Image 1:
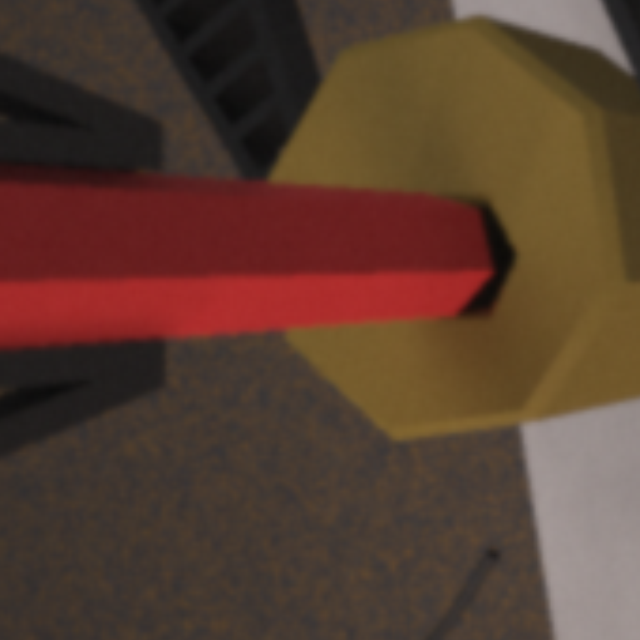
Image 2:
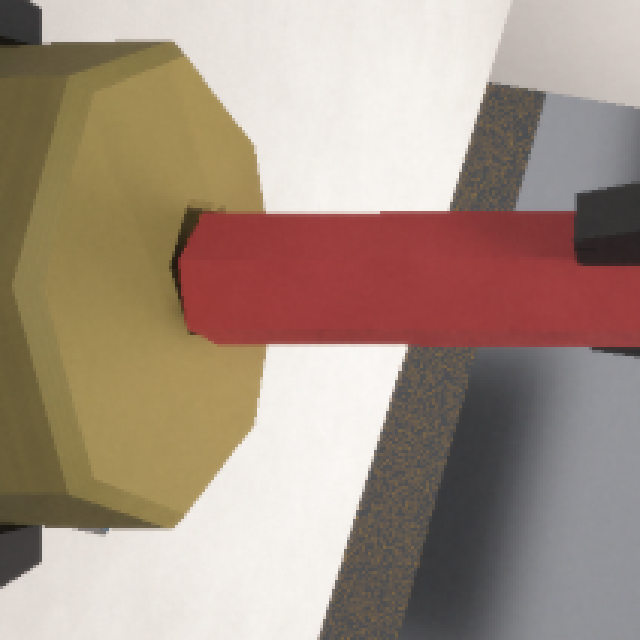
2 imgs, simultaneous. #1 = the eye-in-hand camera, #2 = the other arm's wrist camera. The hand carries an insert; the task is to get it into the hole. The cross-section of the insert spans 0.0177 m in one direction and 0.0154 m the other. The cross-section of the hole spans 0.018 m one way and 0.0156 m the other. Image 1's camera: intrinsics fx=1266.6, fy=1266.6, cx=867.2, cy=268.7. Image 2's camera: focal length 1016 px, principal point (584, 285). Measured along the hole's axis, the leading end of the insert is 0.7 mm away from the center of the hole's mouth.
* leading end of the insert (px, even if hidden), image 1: (442, 254)
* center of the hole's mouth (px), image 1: (458, 256)
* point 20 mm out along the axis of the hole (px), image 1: (358, 256)
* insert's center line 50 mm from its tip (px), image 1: (131, 254)
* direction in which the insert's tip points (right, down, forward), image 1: [0.31, -0.01, 0.95]
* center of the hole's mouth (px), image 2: (207, 267)
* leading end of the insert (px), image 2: (207, 280)
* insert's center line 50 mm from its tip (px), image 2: (588, 280)
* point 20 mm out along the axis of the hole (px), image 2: (354, 267)
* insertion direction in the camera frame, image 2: [-1.00, 0.00, 0.09]
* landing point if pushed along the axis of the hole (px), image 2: (202, 280)
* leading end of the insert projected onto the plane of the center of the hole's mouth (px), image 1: (445, 254)

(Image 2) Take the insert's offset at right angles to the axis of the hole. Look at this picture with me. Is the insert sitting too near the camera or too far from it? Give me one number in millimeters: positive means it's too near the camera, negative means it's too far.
+1.4 mm

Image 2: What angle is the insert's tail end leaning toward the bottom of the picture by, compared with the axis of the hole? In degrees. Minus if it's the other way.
0

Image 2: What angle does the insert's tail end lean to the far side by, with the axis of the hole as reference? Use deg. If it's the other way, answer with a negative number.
0

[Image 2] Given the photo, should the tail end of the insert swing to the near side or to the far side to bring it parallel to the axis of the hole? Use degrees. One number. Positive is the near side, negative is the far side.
0

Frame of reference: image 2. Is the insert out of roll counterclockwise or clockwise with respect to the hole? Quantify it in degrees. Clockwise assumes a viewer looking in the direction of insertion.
clockwise, 17°
